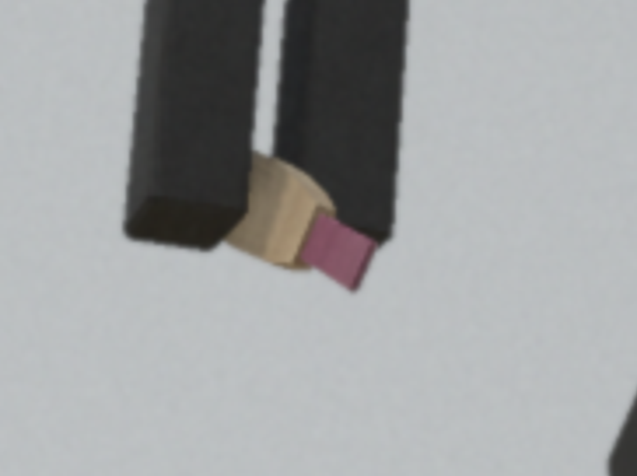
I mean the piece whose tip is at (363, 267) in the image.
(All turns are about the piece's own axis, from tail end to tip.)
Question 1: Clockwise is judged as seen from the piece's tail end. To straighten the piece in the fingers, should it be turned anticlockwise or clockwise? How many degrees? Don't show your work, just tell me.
13° clockwise
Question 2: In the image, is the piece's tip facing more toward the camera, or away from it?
Toward
